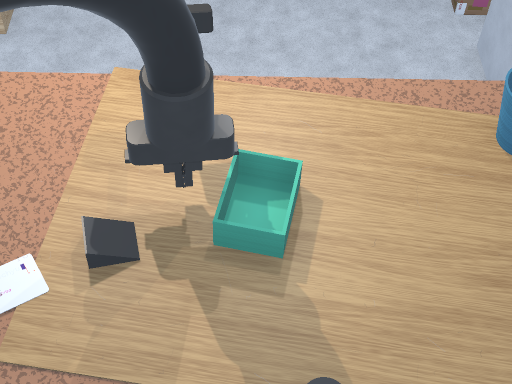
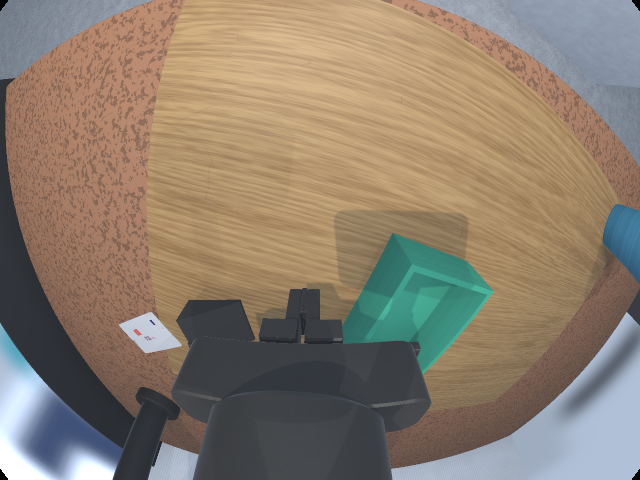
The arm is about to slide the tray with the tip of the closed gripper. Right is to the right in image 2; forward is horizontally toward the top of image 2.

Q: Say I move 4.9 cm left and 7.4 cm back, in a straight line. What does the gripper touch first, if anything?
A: Nothing
